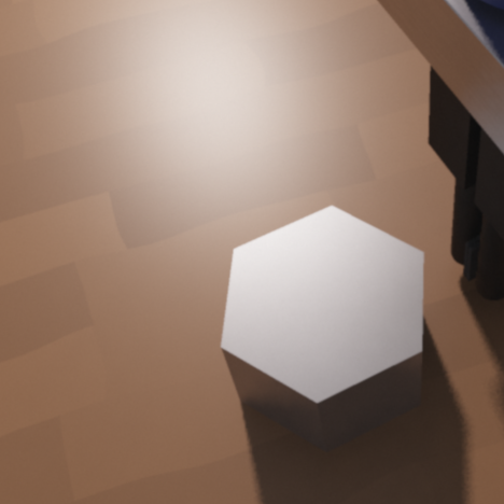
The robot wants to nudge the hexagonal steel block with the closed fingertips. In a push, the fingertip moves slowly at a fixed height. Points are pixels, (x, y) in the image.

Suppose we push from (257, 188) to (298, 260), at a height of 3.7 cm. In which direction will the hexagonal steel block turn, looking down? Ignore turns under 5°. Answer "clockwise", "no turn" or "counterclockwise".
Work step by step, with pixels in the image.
In the image, it goes mostly down.
The center of mass is at (329, 328). Projected to the push's height, it's at (326, 309).
The push's line passes through the center of mass.
Pushing down, through the center of mass, slides it with almost no turn.
Answer: no turn
